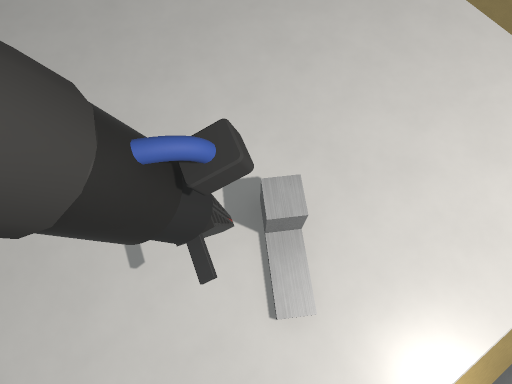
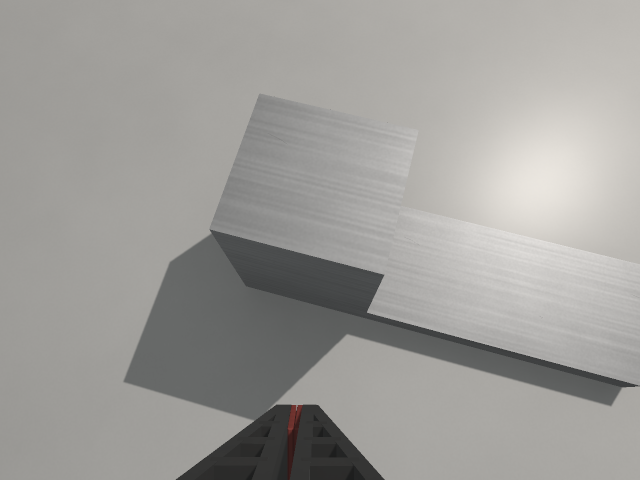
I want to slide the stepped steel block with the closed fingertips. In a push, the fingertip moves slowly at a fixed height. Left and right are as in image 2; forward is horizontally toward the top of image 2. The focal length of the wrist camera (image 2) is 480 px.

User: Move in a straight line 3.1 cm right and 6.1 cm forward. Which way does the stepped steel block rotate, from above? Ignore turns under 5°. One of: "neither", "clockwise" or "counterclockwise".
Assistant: counterclockwise

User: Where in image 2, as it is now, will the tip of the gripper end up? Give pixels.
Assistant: (393, 229)

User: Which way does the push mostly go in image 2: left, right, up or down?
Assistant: up

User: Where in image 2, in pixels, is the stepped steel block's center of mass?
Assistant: (371, 241)
